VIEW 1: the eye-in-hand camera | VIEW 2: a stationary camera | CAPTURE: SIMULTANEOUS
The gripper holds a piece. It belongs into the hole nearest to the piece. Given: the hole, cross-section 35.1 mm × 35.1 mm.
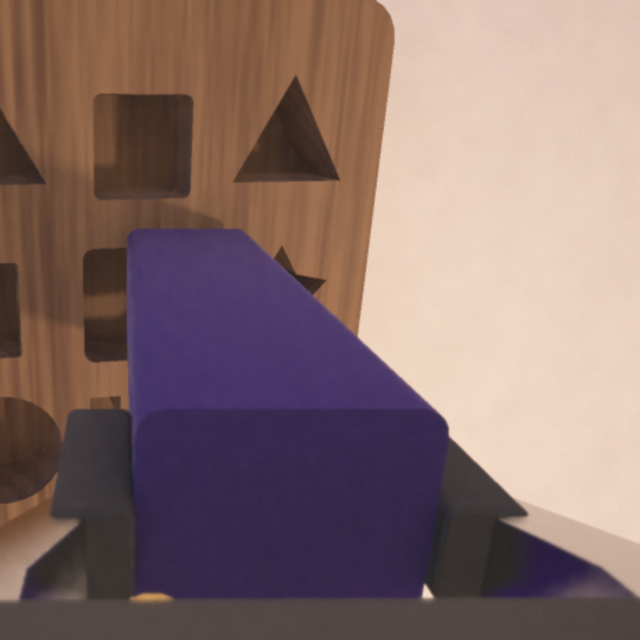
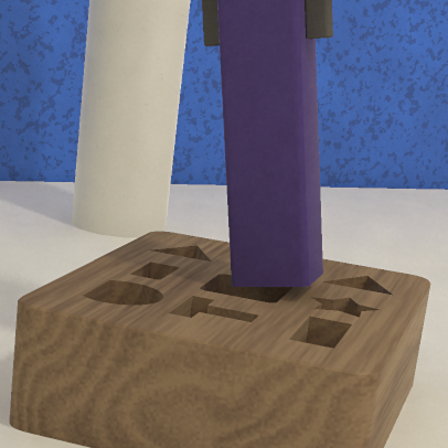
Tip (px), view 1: (186, 288)
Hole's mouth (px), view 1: (141, 305)
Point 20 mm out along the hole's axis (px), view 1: (156, 324)
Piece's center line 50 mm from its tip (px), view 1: (205, 339)
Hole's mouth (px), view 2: (246, 287)
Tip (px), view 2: (278, 279)
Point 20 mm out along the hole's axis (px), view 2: (252, 244)
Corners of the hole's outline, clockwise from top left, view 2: (197, 289), (220, 273), (293, 286), (275, 304)
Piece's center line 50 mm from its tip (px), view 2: (273, 166)
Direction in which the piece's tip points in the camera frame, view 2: [0.06, 0.97, 0.22]
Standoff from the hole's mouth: 4.9 mm
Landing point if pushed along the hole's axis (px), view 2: (276, 290)
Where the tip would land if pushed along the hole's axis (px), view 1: (181, 284)
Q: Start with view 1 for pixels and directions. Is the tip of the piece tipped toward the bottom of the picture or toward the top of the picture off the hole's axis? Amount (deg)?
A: Down, 1°
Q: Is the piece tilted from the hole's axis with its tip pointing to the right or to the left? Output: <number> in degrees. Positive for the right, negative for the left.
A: +11
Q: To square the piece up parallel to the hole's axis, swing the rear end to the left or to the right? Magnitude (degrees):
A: Right, 11°
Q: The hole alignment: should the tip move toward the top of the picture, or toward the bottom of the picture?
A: Down
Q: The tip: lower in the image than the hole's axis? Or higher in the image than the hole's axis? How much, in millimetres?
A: Higher, 5.9 mm
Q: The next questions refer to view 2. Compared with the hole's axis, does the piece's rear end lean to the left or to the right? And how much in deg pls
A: Left, 10°
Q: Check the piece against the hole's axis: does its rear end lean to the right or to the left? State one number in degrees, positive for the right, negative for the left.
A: -10
